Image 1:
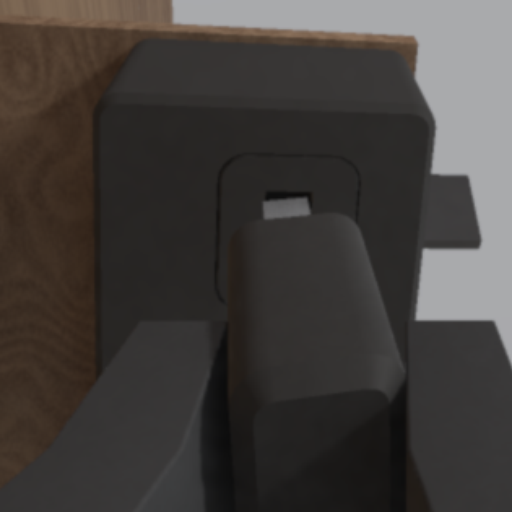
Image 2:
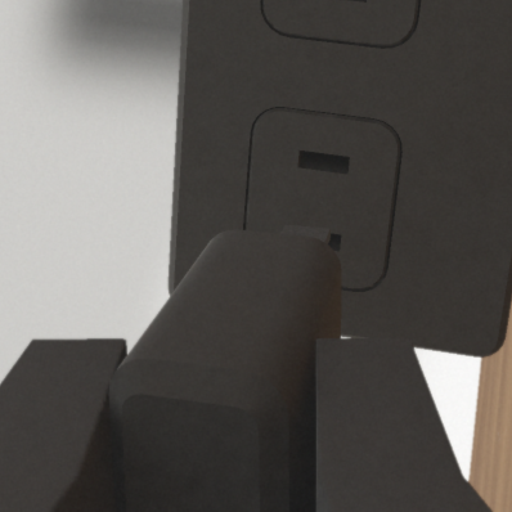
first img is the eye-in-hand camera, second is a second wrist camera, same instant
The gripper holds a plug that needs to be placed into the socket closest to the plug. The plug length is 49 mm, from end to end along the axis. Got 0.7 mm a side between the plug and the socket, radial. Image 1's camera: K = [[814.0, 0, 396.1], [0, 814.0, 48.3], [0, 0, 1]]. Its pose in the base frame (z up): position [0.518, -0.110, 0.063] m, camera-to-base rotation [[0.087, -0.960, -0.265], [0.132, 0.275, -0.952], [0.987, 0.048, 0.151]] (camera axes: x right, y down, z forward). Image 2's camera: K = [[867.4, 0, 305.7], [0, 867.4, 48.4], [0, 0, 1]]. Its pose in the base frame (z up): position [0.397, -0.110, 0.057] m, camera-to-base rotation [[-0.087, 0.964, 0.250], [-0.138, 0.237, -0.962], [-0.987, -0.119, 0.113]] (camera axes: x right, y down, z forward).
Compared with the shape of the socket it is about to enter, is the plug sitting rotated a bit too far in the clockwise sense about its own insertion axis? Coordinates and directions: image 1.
No
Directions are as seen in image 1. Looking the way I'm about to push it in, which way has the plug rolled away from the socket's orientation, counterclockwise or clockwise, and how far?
Counterclockwise, 5°.
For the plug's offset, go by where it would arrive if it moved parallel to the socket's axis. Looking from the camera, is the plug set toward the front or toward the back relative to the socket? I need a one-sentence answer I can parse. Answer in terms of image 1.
It is set toward the front.
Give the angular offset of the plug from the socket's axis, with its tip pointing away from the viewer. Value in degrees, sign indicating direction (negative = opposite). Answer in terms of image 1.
-1
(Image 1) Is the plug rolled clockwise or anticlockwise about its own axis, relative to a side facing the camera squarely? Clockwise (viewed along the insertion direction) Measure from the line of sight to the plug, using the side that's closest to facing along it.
clockwise
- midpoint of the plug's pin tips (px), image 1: (286, 241)
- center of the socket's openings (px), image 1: (286, 234)
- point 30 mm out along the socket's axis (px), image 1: (287, 349)
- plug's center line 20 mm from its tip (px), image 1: (298, 323)
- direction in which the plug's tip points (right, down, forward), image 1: [-0.20, -0.29, 0.94]
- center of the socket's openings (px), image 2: (319, 201)
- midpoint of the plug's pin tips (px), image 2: (308, 272)
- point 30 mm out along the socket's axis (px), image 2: (288, 304)
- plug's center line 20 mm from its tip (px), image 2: (273, 351)
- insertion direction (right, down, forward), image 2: [0.14, -0.24, 0.96]
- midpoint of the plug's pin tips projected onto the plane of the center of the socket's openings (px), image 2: (318, 234)
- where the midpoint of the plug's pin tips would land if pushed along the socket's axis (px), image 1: (286, 204)
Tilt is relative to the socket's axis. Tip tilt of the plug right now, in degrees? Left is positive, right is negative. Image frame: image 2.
-4°
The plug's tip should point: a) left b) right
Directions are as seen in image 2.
a
